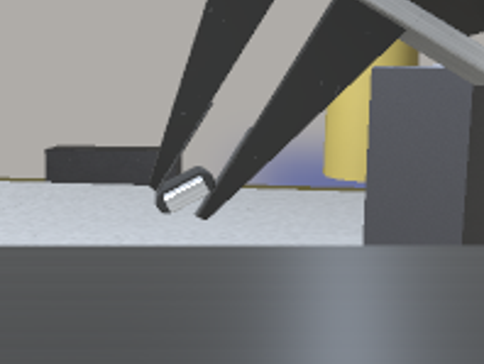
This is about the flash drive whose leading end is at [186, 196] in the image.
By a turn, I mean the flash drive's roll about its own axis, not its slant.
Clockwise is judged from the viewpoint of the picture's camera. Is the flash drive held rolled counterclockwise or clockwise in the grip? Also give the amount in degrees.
Clockwise, 30°
